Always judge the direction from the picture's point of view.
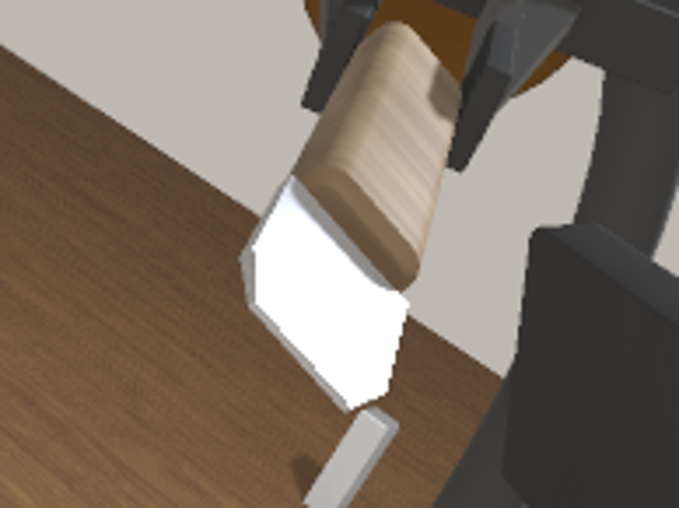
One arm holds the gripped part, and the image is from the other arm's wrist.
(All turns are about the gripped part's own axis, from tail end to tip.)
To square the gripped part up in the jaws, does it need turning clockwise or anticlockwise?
anticlockwise
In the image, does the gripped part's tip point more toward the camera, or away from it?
toward
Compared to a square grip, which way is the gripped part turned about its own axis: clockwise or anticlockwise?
clockwise
